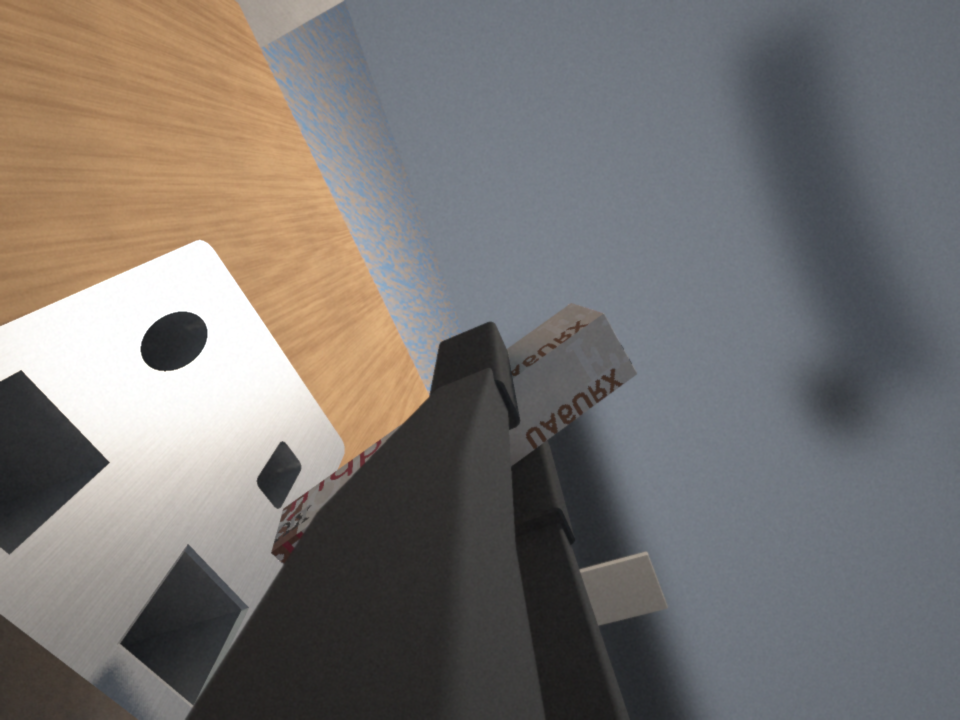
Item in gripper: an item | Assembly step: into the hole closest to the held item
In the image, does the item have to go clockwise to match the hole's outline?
No.
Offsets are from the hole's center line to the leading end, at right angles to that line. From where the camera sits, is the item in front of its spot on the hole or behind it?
behind
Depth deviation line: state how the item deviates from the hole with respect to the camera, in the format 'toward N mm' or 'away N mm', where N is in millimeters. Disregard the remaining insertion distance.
away 5.3 mm
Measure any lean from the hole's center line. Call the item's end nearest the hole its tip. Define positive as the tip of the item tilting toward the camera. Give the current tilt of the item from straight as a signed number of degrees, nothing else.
10
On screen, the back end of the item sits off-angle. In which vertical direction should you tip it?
Down
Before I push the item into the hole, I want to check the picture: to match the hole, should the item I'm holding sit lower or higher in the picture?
lower
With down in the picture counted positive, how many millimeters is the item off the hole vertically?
-7.2 mm
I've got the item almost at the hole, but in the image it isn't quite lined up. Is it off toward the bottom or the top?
top
